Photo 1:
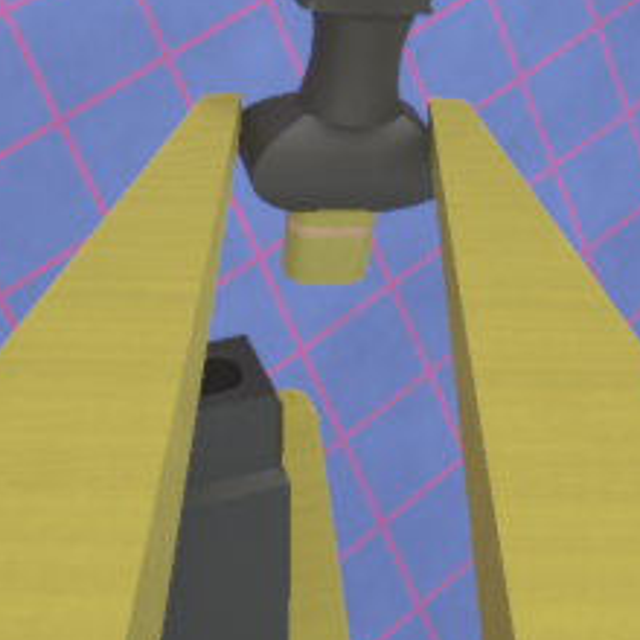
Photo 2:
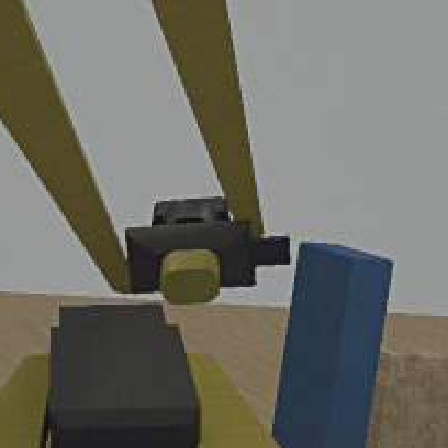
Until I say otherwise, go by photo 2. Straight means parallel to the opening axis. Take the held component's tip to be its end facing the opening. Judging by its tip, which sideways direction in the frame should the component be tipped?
Right

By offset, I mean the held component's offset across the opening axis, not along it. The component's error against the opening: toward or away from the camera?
Toward

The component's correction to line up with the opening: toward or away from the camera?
Away

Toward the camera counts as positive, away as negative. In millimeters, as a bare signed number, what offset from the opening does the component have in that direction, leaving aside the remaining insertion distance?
0.8

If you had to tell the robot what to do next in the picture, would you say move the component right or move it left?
I'd say move it left.

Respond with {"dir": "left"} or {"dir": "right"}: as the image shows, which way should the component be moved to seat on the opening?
{"dir": "left"}

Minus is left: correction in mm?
-16.5 mm
